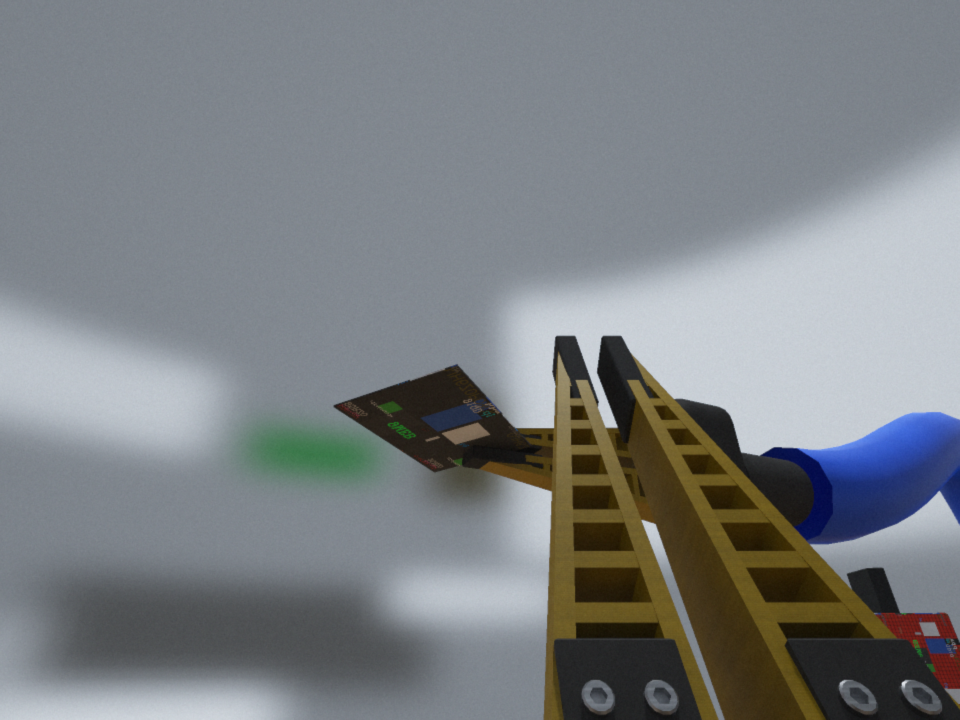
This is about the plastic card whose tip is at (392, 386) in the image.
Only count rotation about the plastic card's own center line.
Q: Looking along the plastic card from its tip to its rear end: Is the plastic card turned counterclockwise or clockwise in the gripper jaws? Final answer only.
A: counterclockwise
